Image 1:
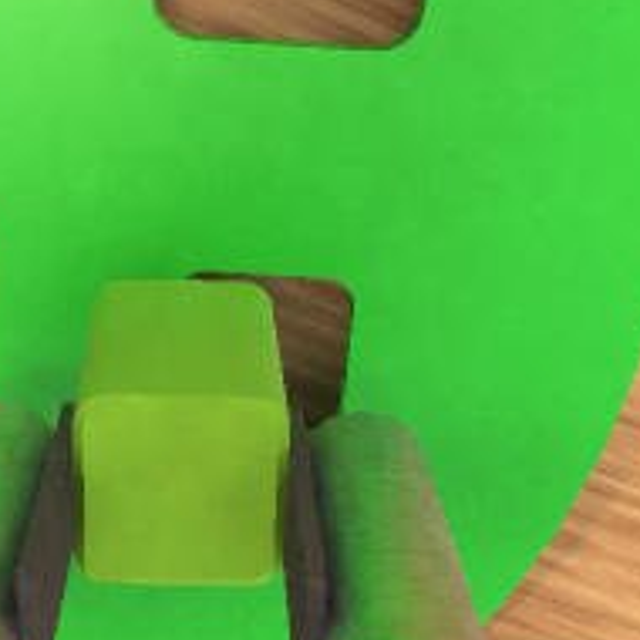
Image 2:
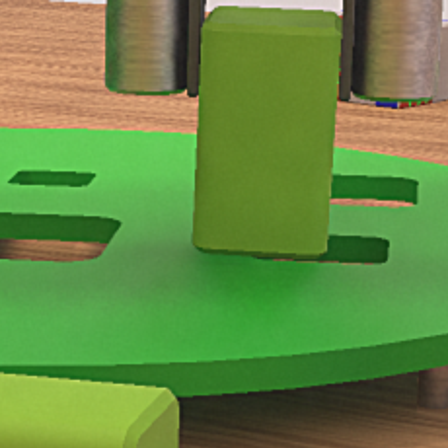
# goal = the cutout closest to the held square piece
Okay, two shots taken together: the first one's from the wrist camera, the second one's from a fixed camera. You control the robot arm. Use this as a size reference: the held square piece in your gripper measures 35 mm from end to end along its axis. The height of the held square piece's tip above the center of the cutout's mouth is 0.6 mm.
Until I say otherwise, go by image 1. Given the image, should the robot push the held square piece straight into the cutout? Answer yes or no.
No. Shift the held square piece 9.5 mm to the right. Then push it straight in.
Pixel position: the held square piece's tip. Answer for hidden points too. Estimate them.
[181, 360]
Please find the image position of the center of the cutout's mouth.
[260, 359]
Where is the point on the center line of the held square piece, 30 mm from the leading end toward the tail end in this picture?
[180, 473]
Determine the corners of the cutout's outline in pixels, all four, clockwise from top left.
[176, 269], [356, 280], [339, 444], [168, 435]
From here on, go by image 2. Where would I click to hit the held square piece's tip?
[260, 242]
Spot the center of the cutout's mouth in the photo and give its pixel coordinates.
[320, 248]
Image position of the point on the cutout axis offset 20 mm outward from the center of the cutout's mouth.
[326, 120]
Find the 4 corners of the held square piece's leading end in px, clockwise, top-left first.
[205, 225], [321, 231], [319, 260], [197, 253]
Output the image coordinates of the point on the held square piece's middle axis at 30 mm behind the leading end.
[271, 50]
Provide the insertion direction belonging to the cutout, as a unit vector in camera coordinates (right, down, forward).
[-0.01, 0.95, 0.31]
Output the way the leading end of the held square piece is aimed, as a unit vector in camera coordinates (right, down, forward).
[-0.03, 0.94, 0.34]
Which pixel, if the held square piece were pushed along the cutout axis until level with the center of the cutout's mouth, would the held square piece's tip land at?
[260, 246]
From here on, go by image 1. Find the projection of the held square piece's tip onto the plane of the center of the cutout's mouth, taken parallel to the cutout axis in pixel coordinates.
[181, 358]
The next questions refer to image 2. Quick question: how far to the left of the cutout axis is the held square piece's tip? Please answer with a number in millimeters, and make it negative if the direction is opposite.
9.5
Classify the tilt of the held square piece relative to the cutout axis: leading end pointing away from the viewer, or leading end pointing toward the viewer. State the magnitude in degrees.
Away, 2°
